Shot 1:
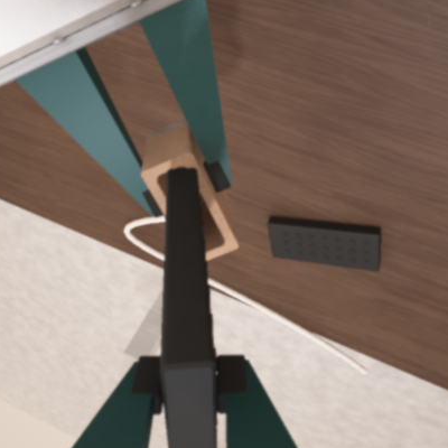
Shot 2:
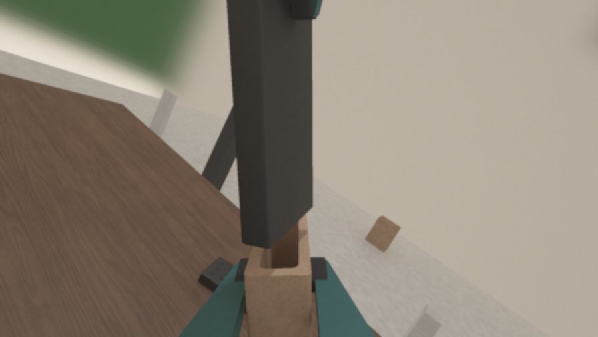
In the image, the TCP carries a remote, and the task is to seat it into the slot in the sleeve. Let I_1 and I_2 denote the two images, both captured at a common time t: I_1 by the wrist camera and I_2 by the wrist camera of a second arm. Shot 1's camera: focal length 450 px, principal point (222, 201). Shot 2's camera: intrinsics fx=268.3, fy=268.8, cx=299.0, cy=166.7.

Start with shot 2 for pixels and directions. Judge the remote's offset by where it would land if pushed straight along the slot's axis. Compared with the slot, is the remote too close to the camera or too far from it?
Too close
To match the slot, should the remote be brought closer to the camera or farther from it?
Farther
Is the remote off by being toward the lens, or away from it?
Toward the lens, 7.3 mm.
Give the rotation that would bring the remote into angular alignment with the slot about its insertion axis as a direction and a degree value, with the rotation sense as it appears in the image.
anticlockwise 23 deg
